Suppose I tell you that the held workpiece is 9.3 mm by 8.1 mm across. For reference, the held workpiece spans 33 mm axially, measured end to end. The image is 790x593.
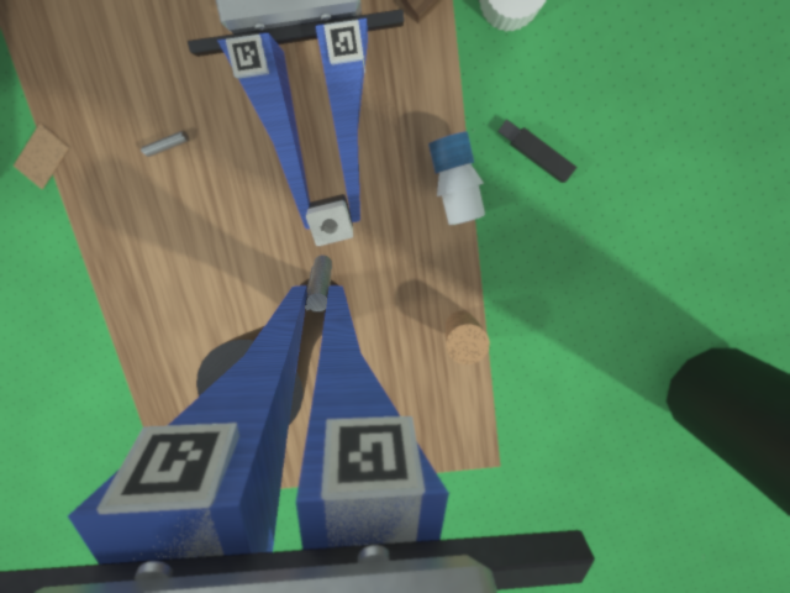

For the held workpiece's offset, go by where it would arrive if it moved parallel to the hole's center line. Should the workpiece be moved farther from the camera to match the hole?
Yes

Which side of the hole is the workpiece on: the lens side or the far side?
the lens side

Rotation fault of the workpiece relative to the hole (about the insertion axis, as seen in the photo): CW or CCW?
CCW

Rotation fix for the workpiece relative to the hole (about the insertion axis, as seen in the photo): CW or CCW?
CW

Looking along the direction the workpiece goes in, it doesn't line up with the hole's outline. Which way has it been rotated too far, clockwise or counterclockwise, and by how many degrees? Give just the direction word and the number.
counterclockwise 14.3
